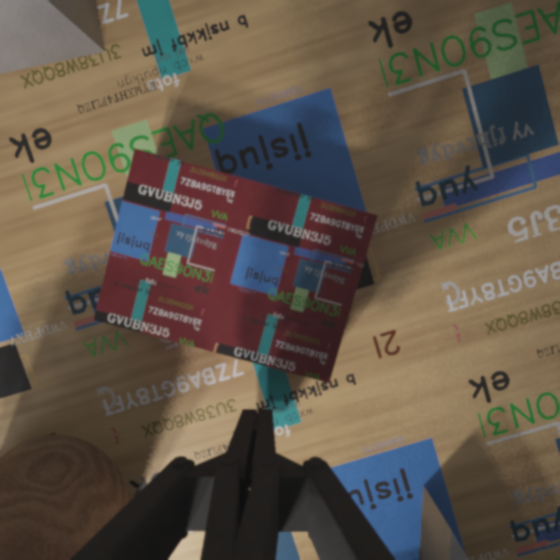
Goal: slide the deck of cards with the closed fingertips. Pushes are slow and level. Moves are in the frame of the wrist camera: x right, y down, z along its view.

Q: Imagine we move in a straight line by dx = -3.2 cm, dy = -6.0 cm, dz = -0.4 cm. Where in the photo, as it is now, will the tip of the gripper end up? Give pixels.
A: (181, 289)

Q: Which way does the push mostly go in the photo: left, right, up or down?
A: up

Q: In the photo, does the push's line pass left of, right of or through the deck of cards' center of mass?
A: Left of it

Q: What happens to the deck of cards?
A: It slides, and turns clockwise by about 25° (seen from above).

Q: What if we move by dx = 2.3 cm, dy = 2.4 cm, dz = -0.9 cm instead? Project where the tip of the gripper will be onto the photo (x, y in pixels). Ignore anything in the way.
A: (311, 495)
